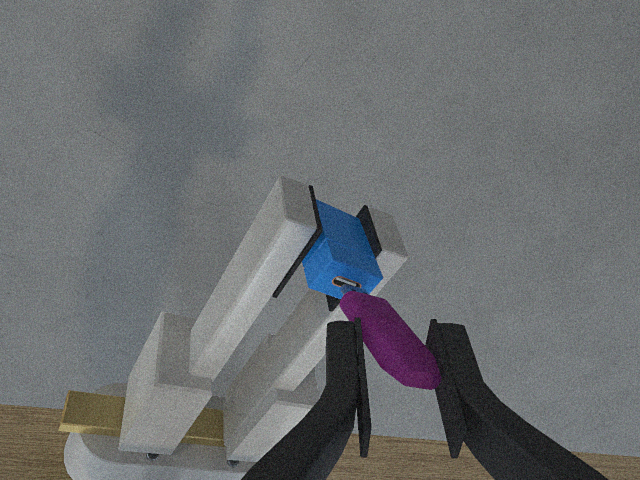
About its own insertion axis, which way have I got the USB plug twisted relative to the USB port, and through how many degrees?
Counterclockwise, through 6 degrees.
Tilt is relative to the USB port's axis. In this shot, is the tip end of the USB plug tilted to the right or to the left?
It's tilted to the left.
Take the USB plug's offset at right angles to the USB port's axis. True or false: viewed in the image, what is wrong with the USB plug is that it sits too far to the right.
True
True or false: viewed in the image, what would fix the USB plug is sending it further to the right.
False
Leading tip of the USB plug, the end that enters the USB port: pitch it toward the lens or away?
Toward the lens
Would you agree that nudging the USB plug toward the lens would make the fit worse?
No
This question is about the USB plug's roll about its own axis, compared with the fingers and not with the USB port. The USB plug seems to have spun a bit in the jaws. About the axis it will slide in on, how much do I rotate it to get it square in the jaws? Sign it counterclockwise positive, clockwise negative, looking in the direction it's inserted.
23°
